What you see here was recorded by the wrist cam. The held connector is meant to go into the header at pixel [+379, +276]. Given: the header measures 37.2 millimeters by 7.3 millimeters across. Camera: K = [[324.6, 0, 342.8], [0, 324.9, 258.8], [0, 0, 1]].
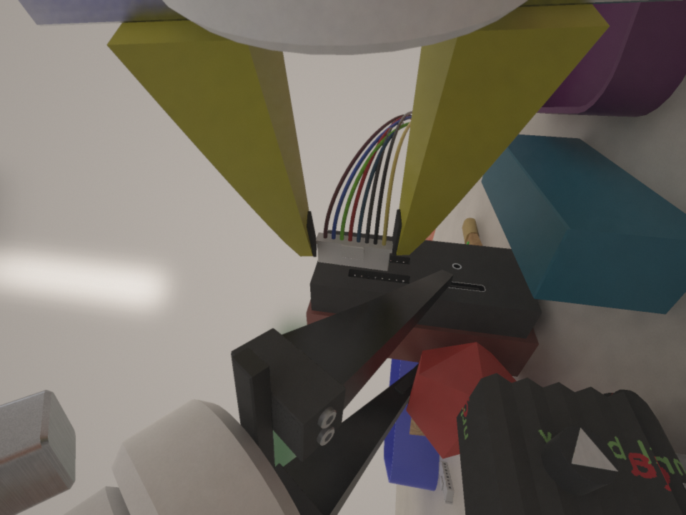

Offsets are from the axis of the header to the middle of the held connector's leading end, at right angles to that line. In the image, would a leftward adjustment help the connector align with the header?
No
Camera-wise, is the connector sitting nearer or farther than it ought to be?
nearer
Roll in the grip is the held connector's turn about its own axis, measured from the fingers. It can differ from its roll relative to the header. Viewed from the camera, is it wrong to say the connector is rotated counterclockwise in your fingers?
Yes
